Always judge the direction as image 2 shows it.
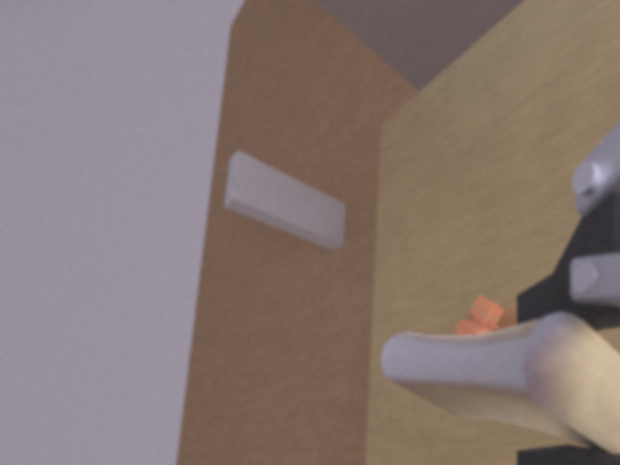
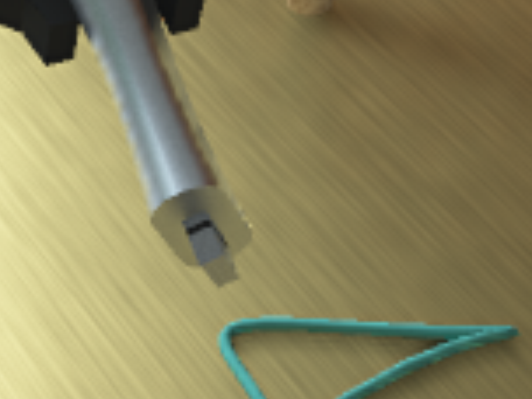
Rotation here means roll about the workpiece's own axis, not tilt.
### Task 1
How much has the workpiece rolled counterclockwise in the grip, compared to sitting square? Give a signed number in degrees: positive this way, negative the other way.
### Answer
27
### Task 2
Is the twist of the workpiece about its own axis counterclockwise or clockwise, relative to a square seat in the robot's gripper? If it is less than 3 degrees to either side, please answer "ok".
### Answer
Counterclockwise
